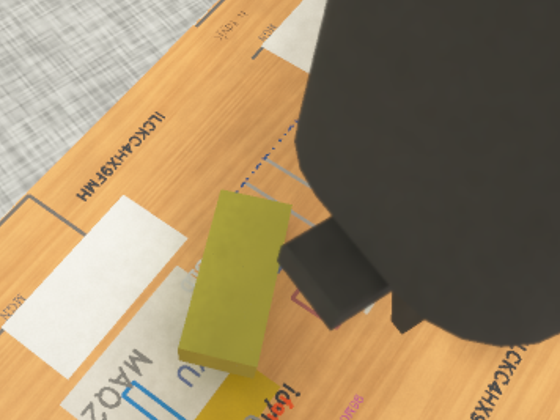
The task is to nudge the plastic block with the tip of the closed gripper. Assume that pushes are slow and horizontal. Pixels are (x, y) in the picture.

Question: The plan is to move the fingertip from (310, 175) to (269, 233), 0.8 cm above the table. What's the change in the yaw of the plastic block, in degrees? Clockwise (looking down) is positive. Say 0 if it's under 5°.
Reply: 0
